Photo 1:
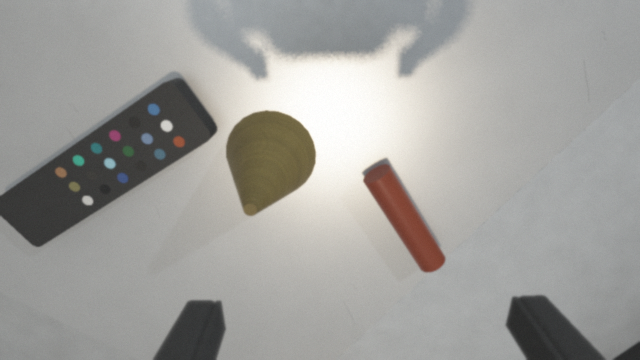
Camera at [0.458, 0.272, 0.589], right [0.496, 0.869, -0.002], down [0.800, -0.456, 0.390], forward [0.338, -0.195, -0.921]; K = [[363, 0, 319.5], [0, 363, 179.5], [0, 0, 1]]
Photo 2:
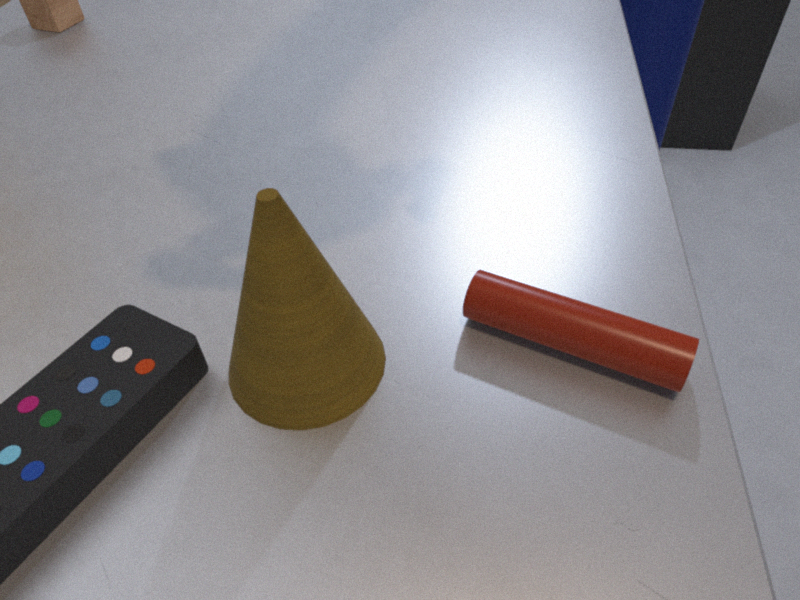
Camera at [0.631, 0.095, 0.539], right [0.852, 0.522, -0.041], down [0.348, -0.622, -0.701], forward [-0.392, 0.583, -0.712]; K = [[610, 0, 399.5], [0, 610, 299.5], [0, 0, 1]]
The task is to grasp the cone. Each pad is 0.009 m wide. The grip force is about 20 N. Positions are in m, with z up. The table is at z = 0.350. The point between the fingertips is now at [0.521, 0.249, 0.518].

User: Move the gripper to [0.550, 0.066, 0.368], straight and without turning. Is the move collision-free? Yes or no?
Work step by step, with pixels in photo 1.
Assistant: Path of the gripper's tip: [365, 312] to [144, 287]
Height above the table: 0.168 m to 0.018 m
Nothing is in the way.
Answer: Yes

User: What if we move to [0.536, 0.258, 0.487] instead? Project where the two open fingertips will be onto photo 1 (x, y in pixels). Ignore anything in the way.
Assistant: [294, 267] and [504, 264]

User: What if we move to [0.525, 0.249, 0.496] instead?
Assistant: [247, 272] and [475, 268]

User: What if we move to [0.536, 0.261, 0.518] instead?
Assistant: [294, 336] and [570, 332]

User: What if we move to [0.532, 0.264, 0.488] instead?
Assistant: [302, 255] and [518, 251]
